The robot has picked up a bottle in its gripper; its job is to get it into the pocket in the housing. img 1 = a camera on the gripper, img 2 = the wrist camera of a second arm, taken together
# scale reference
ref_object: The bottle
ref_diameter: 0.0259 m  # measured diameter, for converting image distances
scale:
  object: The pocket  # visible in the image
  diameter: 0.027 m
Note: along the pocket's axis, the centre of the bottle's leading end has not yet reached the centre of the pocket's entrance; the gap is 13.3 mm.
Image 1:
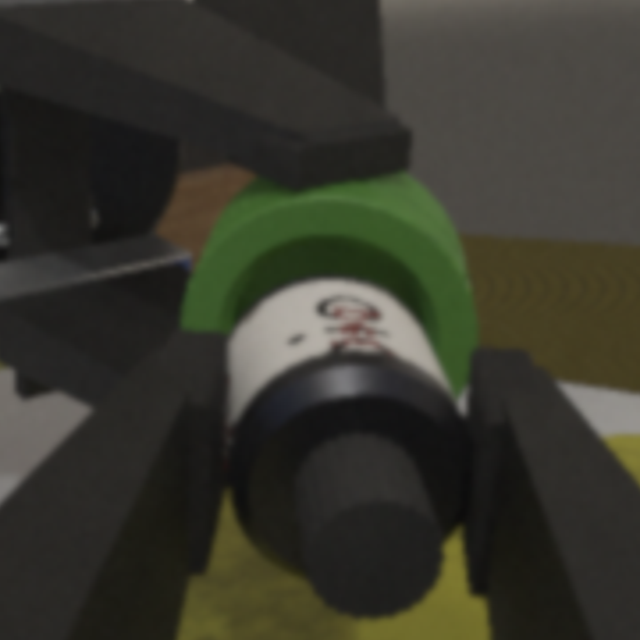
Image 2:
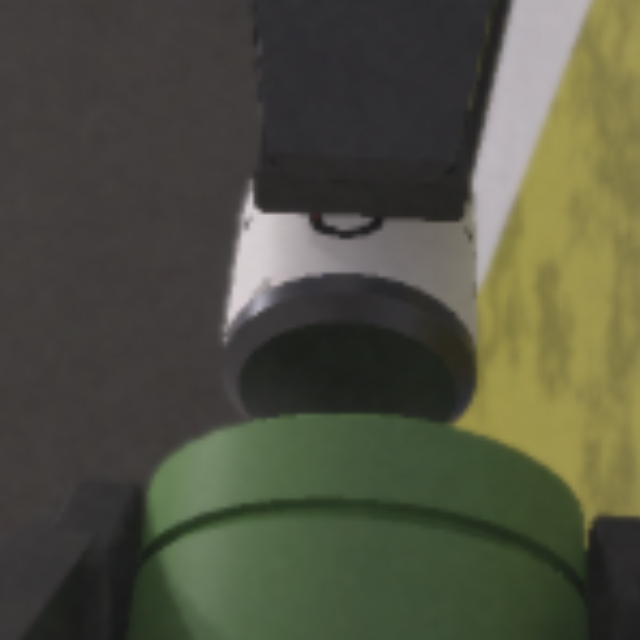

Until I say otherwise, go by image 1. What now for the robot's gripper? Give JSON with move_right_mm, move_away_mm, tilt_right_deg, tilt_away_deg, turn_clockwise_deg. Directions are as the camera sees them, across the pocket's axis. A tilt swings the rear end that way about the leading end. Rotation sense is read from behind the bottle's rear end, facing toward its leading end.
{"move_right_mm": 0.3, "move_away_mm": 2.4, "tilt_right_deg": -9, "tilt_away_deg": 1, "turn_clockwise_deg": 0}
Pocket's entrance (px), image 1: [327, 338]
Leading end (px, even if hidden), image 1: [322, 363]
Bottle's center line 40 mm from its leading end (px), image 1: [372, 551]
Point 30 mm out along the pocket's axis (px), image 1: [317, 447]
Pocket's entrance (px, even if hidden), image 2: [363, 516]
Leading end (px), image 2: [346, 394]
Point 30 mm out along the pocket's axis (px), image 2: [378, 262]
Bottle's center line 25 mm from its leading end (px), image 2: [358, 223]
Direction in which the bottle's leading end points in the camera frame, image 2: [-0.10, 0.75, -0.65]
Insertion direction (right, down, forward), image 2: [-0.09, 0.85, -0.52]
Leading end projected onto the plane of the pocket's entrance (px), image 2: [338, 513]
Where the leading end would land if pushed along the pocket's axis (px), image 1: [326, 322]

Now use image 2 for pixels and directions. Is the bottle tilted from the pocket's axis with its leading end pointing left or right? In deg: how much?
0°

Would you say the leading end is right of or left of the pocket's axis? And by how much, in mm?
Left, 2.4 mm

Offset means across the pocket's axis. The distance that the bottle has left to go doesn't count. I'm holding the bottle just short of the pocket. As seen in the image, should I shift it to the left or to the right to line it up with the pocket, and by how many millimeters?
To the right, 2.4 mm
